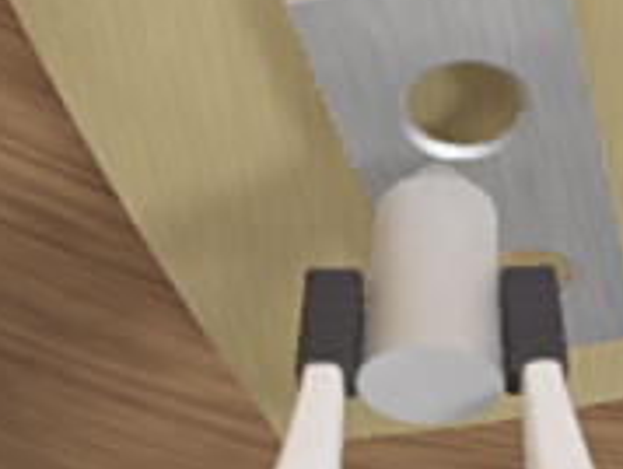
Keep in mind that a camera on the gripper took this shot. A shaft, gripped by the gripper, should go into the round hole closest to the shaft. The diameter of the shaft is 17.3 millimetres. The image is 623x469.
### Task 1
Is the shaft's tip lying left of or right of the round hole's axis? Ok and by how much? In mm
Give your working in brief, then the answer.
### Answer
Tip at (437, 172), round hole at (464, 110)
Gap along the axis ≈ 2.5 mm
Pushed straight in, it lands at (437, 161)
Its miss has a component of 29.3 px left
Scale that way ≈ 6.65 px/mm
Offset = 29.3 / 6.65 = 4.4 mm
=> left, 4.4 mm

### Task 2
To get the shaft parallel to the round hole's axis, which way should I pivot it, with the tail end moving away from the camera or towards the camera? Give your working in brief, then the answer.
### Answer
Tip at (437, 172)
30 mm back along its center line: (432, 319)
If it were straight, that would be at (440, 328)
The difference has a component of 8.5 px towards the camera
At about 4.34 px/mm, that's 8.5 / 4.34 = 2.0 mm
Its tail end leans asin(2.0 / 30) = 4° that way, so its tip points away from the camera
=> away

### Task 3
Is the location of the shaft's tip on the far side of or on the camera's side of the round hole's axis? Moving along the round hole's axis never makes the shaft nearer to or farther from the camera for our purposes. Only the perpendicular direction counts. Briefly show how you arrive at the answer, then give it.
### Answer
Tip at (437, 172), round hole at (464, 110)
Gap along the axis ≈ 2.5 mm
Pushed straight in, it lands at (437, 161)
Its miss has a component of 49.8 px away from the camera
Scale that way ≈ 4.72 px/mm
Offset = 49.8 / 4.72 = 10.6 mm
=> far side

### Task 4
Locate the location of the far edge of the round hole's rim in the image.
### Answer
(465, 152)

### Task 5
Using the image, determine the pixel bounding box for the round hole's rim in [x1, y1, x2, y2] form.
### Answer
[406, 66, 523, 151]

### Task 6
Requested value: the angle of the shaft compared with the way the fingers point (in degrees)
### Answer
4 degrees

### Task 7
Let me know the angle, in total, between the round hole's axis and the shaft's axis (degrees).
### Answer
4 degrees
